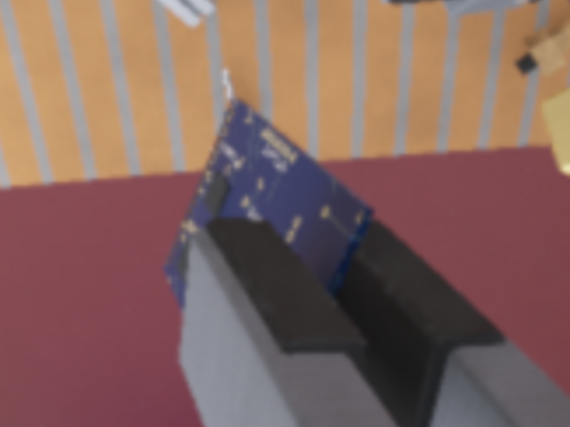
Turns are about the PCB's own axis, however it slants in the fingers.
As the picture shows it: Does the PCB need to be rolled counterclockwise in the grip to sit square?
yes
